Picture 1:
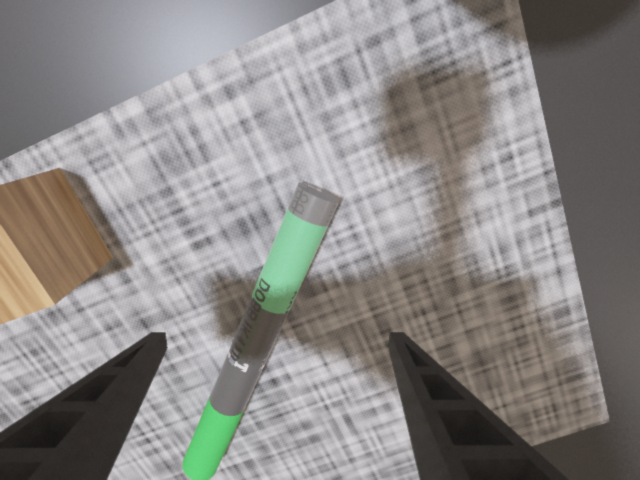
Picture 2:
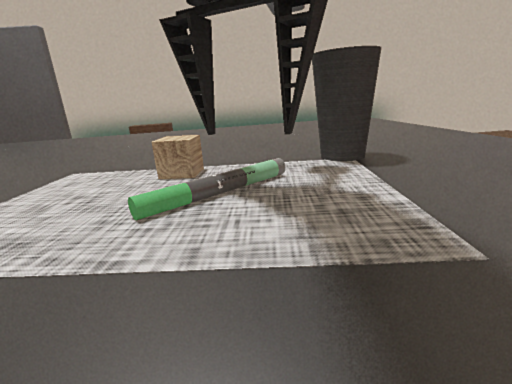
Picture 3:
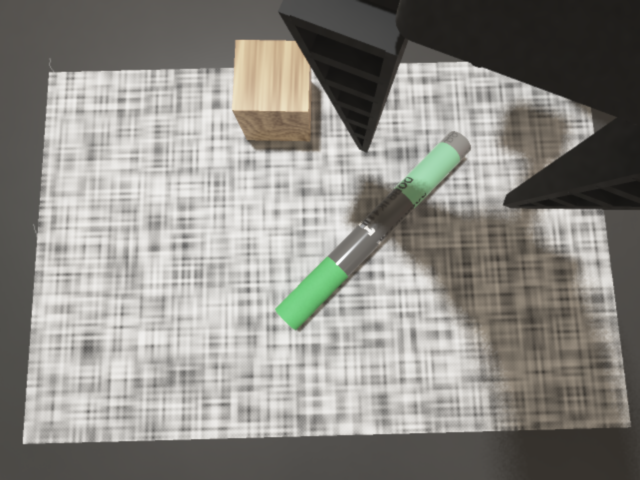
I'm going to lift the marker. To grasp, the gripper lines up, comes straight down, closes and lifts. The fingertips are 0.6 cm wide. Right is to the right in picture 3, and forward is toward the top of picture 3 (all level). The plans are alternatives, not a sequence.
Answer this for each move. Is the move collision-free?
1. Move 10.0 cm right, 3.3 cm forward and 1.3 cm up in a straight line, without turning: Yes.
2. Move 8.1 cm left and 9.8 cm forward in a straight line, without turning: Yes.
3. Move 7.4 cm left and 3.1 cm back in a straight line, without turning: Yes.
